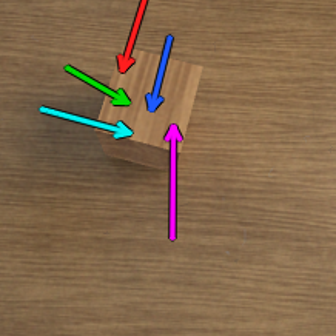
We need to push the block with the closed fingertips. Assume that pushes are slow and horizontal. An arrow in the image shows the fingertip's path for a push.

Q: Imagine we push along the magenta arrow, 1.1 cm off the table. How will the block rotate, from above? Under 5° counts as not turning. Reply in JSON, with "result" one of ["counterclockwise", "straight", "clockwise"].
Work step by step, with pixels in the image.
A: The push goes from [172, 238] to [173, 126].
In the image, it goes mostly up.
The center of mass is at [149, 114]. Projected to the push's height, it's at [149, 124].
The push's line passes right of the center of mass.
Pushing up, right of the center of mass, turns it counterclockwise.
Answer: {"result": "counterclockwise"}
